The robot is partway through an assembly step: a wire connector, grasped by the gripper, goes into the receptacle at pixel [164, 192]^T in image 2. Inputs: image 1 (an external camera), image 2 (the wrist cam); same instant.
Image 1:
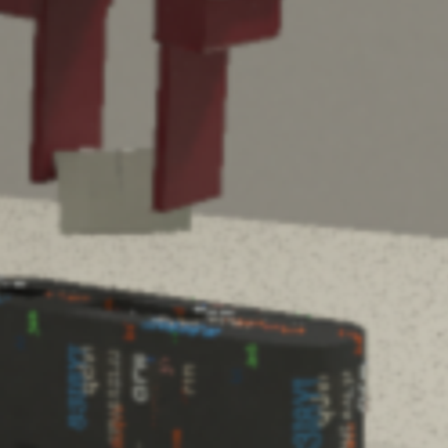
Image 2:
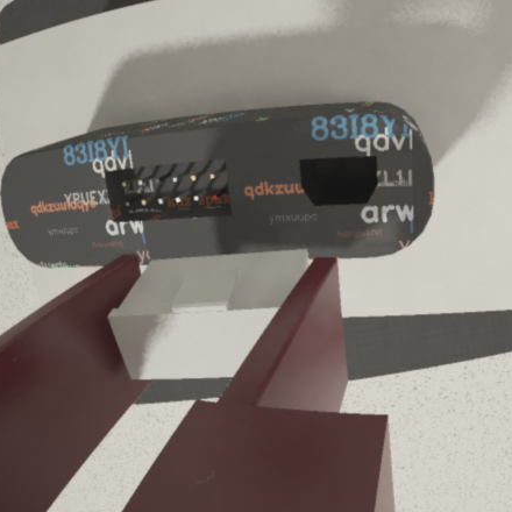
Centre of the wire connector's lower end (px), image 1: (125, 233)
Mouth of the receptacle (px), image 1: (150, 310)
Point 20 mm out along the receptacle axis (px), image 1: (150, 217)
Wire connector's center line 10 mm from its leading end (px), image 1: (123, 188)
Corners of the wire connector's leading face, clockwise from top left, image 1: (60, 235), (91, 232), (191, 230), (161, 233)
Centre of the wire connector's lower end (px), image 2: (231, 282)
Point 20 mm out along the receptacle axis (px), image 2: (113, 225)
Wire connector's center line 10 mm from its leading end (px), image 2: (220, 313)
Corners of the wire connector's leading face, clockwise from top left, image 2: (151, 259), (307, 248), (313, 304), (166, 312)
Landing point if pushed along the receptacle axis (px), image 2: (251, 254)
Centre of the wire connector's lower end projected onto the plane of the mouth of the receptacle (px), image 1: (125, 290)
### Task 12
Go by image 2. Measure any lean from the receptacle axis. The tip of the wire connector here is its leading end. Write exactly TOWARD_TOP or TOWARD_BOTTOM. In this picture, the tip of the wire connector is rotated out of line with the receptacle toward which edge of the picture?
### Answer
TOWARD_TOP
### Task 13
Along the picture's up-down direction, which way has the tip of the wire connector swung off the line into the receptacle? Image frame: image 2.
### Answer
Upward
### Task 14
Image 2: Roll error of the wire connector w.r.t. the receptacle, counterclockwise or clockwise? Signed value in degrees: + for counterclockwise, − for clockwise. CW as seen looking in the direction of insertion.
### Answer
-1
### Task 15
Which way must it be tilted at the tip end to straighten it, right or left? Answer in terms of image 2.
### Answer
right
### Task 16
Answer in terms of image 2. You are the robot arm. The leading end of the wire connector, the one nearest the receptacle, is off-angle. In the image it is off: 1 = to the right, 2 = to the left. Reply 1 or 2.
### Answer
2
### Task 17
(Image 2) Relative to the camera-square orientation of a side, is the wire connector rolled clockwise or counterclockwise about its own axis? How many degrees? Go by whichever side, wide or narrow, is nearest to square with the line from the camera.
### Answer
Counterclockwise, 28°
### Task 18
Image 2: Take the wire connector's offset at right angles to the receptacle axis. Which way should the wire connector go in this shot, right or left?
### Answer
It should go left.
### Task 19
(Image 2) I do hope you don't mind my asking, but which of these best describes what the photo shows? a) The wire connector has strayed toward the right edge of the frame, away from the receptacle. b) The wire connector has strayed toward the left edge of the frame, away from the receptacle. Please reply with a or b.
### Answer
a
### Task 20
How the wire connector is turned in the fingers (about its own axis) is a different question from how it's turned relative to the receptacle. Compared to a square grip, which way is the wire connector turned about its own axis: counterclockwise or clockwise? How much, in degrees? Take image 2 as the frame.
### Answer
Clockwise, 1°
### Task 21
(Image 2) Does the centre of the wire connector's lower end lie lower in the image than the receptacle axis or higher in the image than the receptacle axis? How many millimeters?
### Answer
Lower, 14 mm
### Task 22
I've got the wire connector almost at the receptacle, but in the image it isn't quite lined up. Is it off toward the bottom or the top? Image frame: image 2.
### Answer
bottom
